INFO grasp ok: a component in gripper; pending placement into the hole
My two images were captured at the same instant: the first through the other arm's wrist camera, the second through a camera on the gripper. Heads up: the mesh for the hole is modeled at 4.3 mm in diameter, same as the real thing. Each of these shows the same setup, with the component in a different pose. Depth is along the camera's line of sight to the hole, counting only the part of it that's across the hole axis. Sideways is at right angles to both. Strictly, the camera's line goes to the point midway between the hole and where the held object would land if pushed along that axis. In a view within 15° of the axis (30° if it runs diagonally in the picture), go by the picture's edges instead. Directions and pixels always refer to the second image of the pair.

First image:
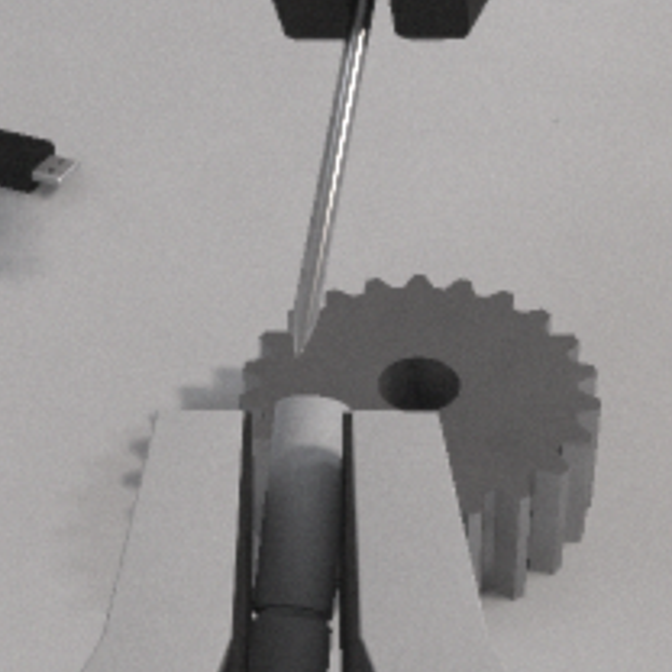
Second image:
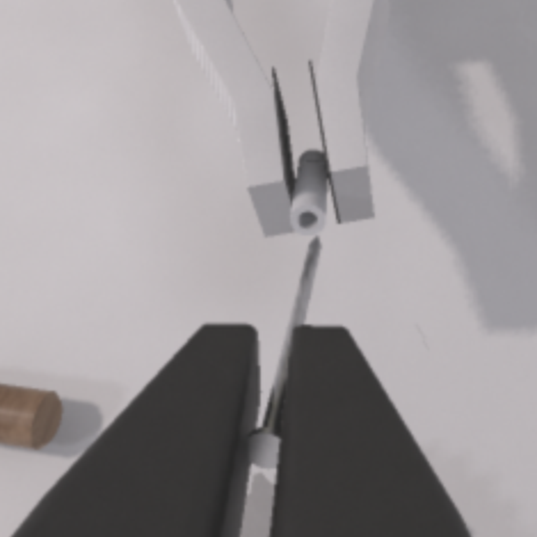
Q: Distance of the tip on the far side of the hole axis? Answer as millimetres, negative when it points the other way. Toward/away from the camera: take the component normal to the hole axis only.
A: 0

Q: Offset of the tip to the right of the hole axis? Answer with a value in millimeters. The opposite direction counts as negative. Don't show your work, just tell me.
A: 2

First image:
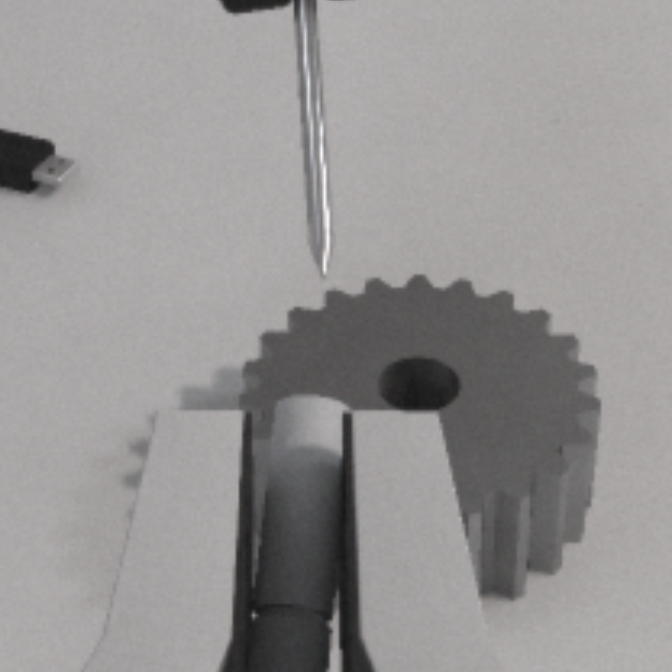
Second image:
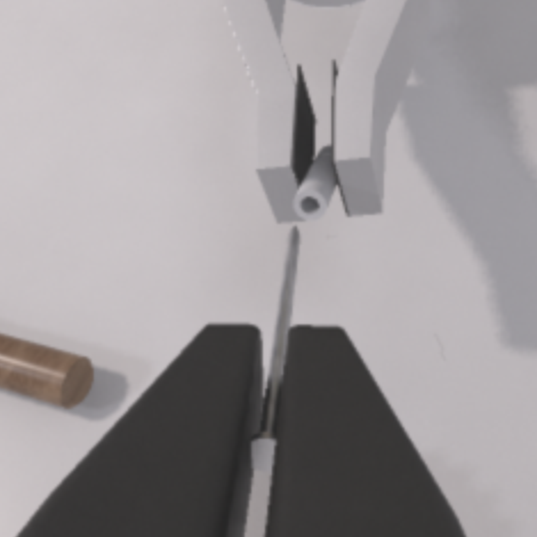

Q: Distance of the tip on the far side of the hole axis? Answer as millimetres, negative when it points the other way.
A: -2

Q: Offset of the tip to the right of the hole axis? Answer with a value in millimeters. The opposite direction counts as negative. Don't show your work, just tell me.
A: -1

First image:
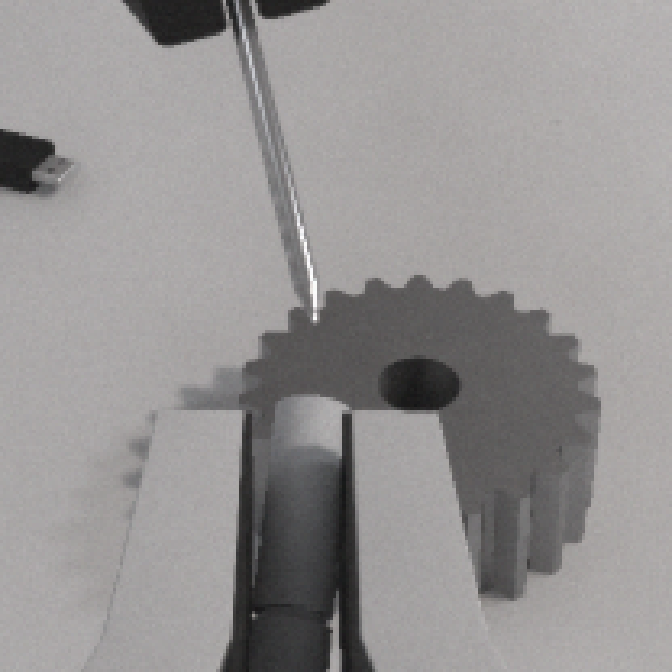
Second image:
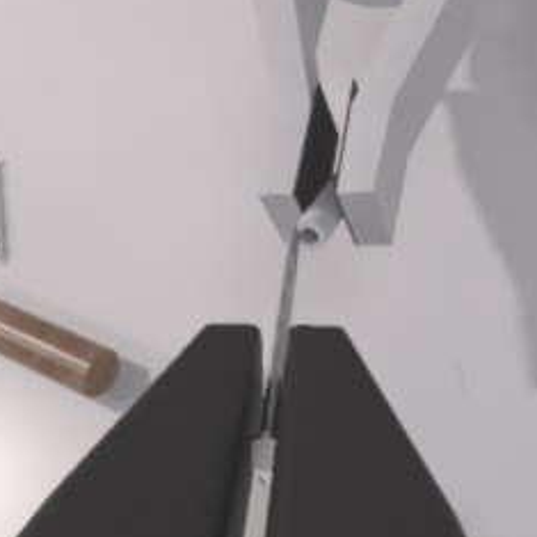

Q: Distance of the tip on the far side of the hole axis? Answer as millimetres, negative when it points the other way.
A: -5

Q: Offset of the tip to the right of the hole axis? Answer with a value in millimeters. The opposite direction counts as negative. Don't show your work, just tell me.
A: -4

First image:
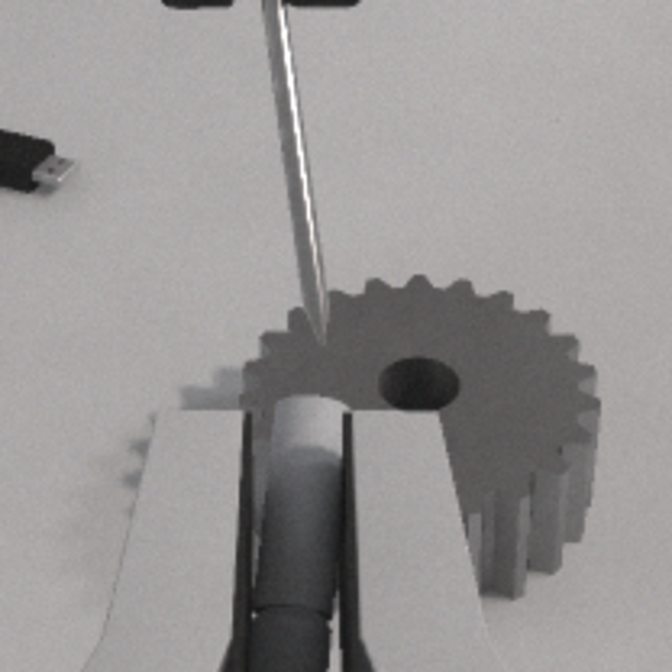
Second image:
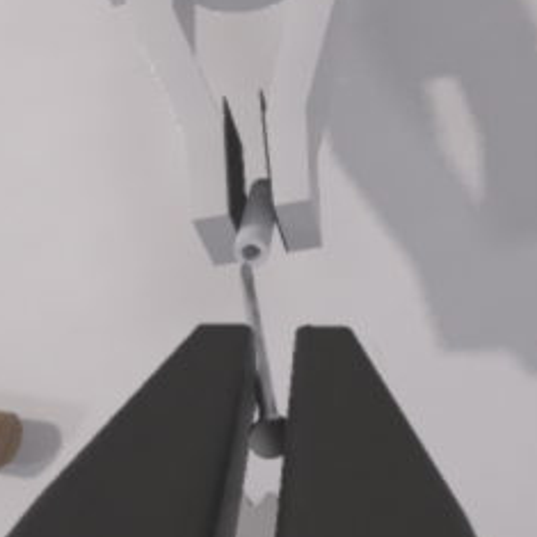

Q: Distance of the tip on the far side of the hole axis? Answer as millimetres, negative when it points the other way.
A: -2

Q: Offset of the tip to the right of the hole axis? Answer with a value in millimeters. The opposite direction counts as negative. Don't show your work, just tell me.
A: -1

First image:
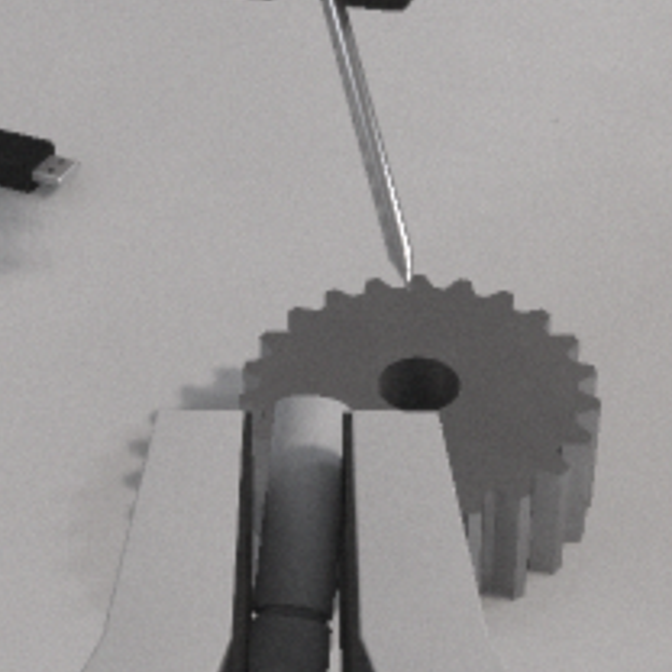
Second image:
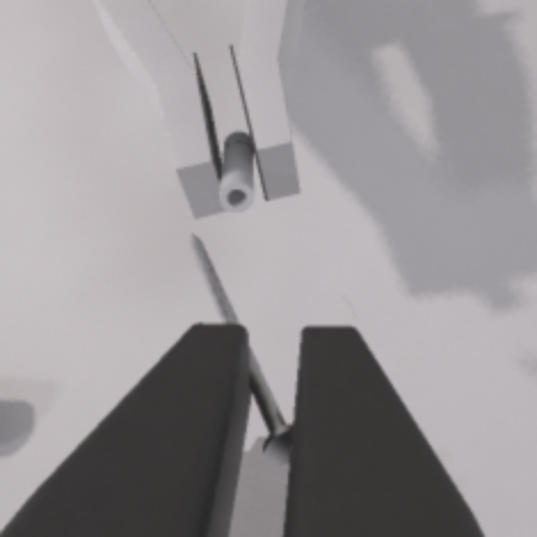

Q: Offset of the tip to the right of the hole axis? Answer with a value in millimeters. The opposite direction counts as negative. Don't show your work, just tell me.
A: -8

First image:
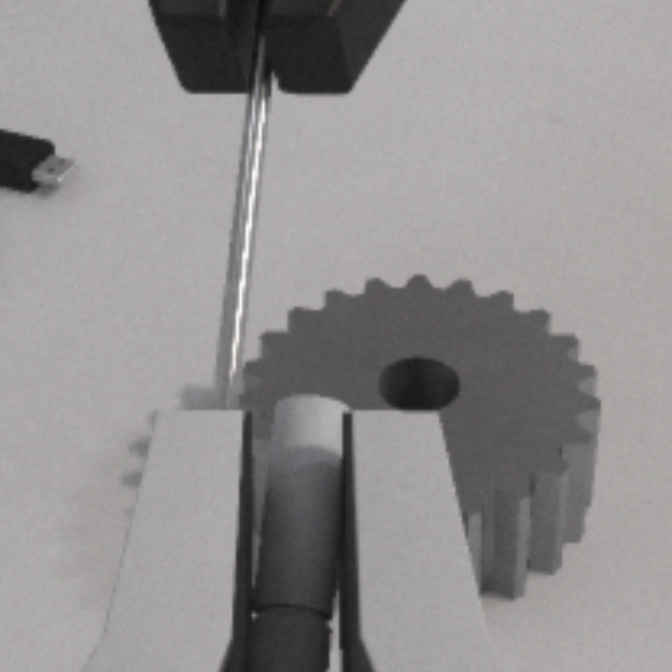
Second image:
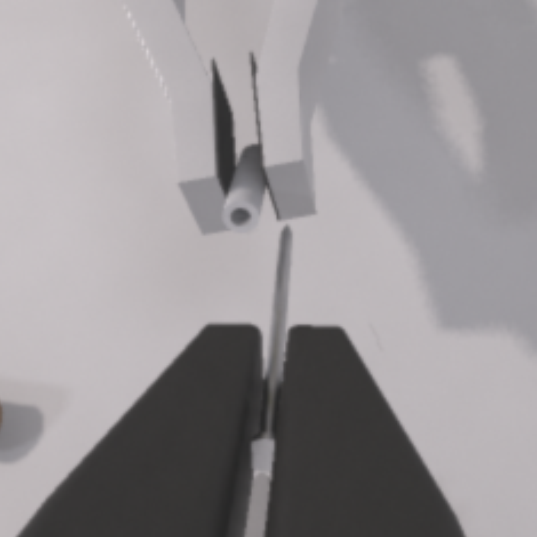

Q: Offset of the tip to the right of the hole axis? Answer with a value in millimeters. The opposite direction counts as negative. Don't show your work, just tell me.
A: 9
